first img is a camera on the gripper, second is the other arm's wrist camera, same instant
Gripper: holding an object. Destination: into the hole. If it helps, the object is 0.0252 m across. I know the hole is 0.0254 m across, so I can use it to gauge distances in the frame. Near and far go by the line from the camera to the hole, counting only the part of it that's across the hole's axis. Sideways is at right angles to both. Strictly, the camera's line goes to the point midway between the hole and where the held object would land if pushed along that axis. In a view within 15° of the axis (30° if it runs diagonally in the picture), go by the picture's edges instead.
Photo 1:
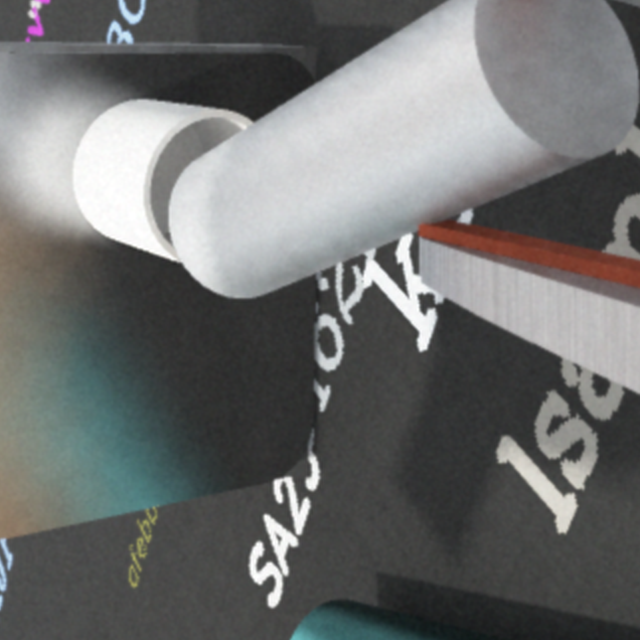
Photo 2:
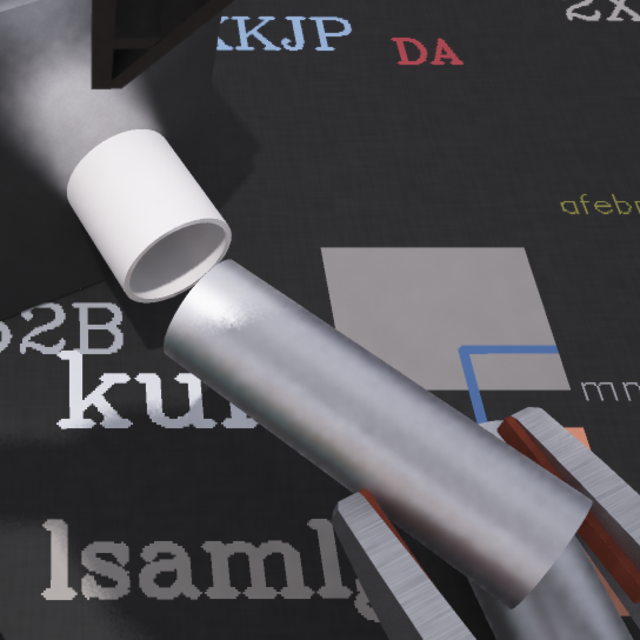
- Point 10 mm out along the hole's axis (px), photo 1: x=241, y=194
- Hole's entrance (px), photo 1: x=213, y=188
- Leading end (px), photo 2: x=200, y=308
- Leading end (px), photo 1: x=237, y=222
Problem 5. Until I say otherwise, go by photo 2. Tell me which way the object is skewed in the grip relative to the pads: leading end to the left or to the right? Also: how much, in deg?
21.6 degrees left
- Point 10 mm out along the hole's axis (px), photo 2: x=200, y=294
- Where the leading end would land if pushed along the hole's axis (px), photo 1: x=192, y=210
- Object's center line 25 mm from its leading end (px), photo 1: x=312, y=183
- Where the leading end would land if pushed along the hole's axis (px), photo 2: x=165, y=256
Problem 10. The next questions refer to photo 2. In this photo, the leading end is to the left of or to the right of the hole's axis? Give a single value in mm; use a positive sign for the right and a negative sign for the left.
-2
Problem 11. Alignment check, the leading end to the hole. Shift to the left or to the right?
Right
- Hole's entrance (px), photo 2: x=178, y=262
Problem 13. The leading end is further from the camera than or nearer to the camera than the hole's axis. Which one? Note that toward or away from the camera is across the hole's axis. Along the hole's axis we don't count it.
Nearer
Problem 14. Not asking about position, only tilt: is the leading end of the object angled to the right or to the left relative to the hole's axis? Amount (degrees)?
20.1 degrees left
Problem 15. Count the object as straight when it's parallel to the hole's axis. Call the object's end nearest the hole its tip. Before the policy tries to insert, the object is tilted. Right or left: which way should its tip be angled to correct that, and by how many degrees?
Right, 20.1 degrees
